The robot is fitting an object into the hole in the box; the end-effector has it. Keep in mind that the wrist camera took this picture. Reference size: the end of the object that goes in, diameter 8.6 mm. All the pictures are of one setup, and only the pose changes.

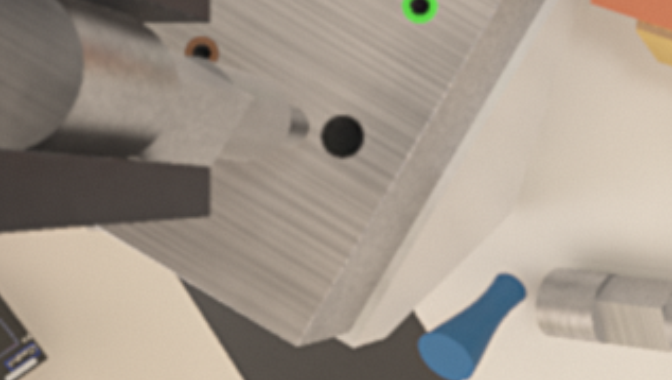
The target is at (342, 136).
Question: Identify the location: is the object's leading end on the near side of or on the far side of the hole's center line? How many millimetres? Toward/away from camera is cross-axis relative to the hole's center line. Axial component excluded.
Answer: 4.7 mm to the far side

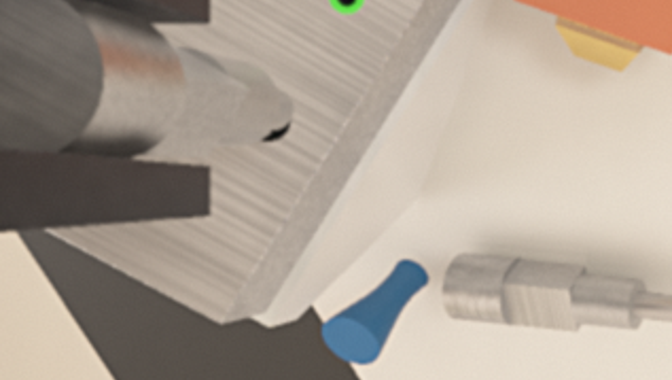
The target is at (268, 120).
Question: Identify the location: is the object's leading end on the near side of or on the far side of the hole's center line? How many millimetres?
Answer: 9.3 mm to the near side

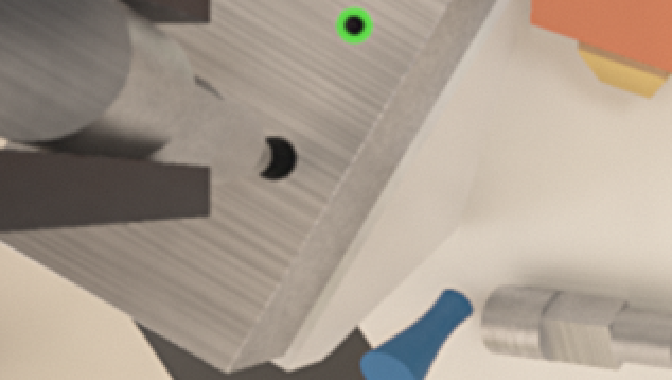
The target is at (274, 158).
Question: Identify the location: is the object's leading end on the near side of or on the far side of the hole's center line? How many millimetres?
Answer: 0.1 mm to the near side

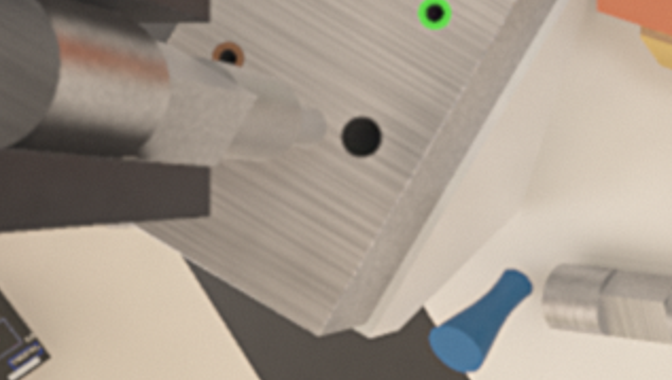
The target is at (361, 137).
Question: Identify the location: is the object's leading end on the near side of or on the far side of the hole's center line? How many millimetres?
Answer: 0.0 mm

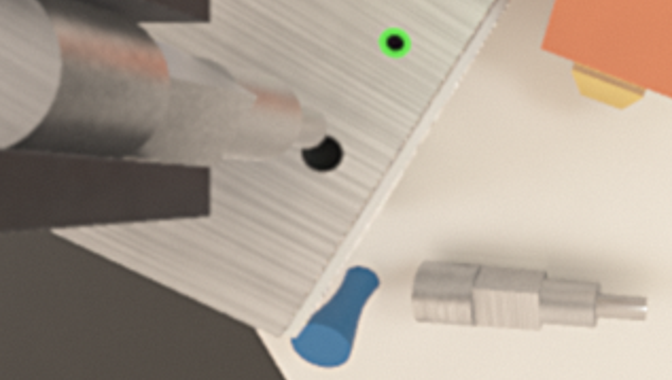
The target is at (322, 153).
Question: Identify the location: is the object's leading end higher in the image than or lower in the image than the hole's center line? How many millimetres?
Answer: 3.8 mm higher

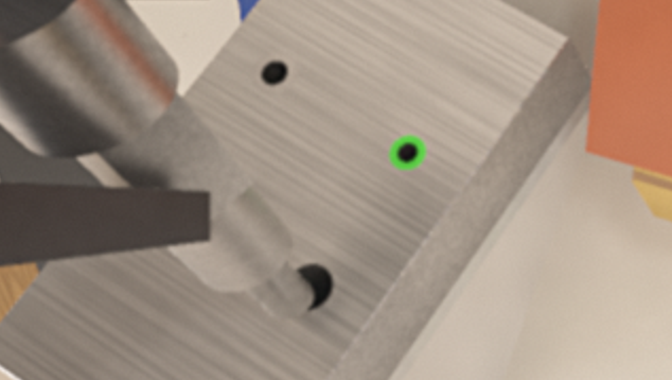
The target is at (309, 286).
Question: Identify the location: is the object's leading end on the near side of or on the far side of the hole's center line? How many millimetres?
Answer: 1.4 mm to the near side

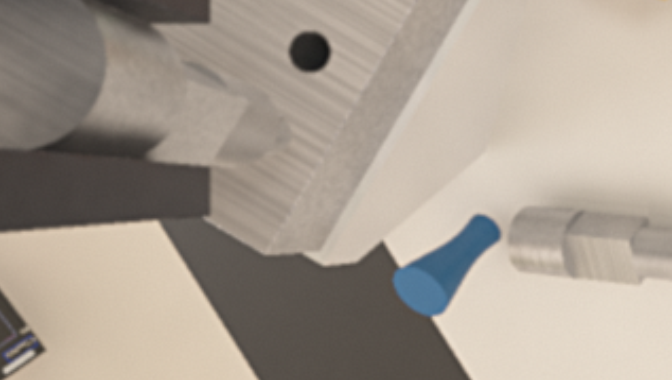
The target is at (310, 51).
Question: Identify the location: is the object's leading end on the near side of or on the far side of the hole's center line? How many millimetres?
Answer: 7.4 mm to the near side

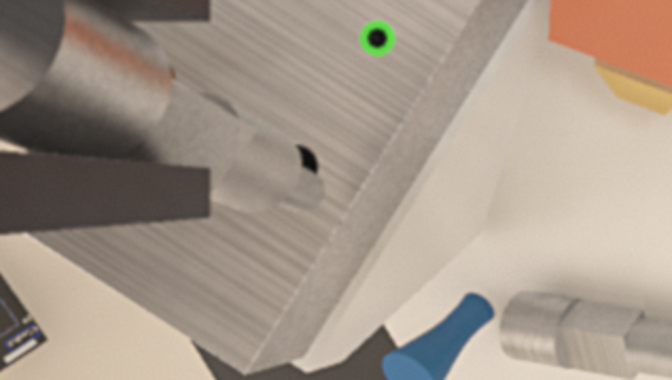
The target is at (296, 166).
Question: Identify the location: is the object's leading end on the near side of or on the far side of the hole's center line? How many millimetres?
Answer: 10.1 mm to the near side
